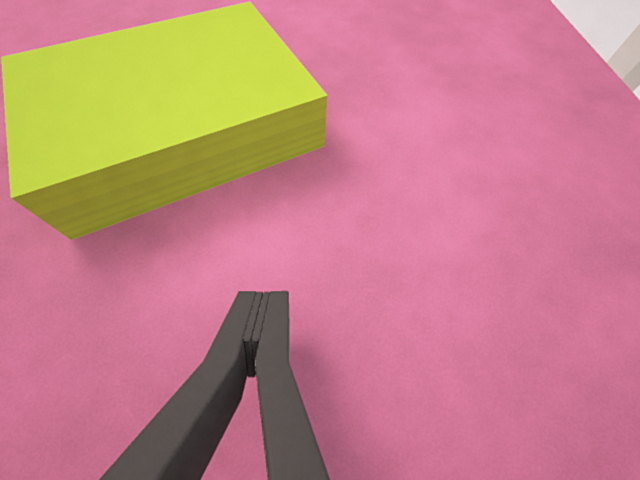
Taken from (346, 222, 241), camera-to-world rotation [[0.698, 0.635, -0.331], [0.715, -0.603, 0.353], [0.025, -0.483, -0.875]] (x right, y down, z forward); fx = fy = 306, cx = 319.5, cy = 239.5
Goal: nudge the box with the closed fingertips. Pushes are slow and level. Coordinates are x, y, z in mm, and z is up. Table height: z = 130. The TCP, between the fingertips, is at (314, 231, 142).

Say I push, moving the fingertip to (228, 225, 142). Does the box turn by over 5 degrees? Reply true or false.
true

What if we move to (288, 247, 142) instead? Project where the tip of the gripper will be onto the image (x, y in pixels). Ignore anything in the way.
(255, 231)
